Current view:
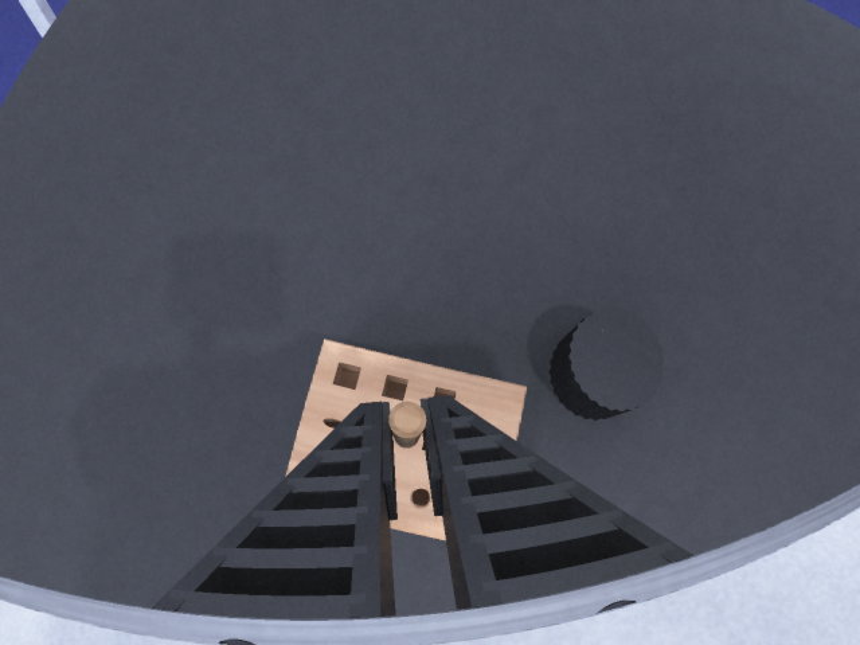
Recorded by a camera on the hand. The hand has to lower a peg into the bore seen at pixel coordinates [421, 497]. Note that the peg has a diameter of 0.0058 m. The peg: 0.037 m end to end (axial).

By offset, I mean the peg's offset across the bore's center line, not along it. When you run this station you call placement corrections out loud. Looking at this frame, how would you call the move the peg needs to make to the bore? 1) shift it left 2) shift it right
2
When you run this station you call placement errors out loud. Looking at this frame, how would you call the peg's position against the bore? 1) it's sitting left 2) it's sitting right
1
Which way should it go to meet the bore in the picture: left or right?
Right
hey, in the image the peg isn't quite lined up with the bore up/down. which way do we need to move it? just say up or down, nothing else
down
